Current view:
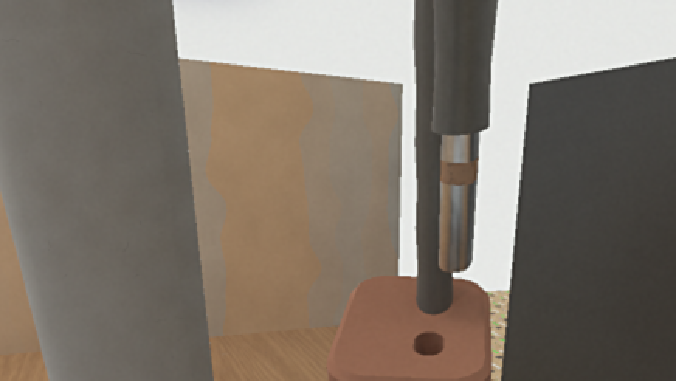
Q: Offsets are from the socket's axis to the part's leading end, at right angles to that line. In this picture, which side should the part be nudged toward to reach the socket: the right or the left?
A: It should be nudged toward the left.
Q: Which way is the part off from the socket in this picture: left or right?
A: right
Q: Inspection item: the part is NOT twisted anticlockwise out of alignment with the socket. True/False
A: True
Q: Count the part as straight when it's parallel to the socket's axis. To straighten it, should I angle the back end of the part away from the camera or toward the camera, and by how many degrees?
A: Toward the camera, 4.3 degrees
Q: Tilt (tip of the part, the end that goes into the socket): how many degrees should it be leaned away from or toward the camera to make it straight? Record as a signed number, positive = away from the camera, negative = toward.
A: 4.3°
